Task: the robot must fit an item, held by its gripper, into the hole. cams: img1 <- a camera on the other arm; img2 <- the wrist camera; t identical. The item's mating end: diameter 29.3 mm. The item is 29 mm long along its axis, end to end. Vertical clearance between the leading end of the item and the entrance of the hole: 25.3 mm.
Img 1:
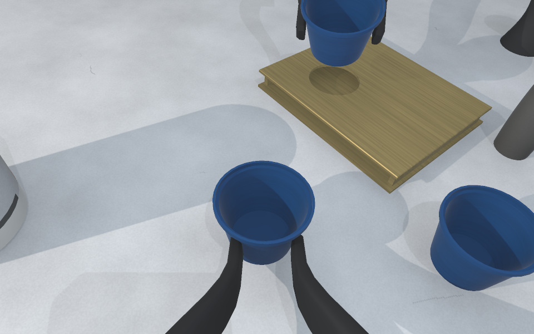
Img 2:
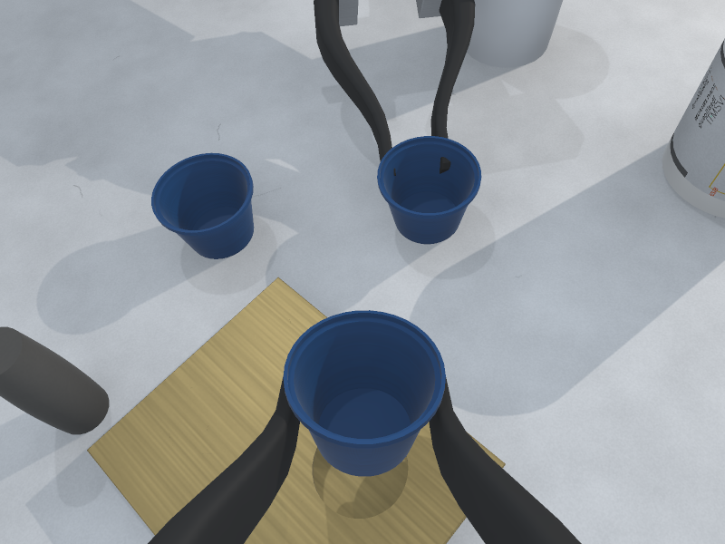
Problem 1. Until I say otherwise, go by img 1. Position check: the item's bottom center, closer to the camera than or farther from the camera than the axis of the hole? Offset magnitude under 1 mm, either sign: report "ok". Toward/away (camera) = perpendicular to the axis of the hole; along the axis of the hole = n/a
closer
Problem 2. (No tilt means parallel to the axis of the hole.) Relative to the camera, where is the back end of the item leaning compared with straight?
Toward the camera
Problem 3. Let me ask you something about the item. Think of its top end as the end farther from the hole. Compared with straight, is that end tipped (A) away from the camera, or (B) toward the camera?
B
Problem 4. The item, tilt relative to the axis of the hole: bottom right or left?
right
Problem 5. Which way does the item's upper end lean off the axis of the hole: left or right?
left
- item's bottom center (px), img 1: [336, 46]
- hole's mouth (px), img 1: [334, 79]
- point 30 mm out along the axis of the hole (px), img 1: [344, 35]
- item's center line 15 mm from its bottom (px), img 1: [339, 25]
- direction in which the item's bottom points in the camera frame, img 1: [0.05, 0.46, 0.89]
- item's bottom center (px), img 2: [364, 429]
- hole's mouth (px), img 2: [359, 466]
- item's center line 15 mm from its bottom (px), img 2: [364, 400]
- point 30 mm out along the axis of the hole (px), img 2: [351, 442]
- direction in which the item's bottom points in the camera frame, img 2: [0.00, 0.72, 0.70]
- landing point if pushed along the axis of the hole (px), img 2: [369, 450]
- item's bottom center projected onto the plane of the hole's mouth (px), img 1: [328, 83]
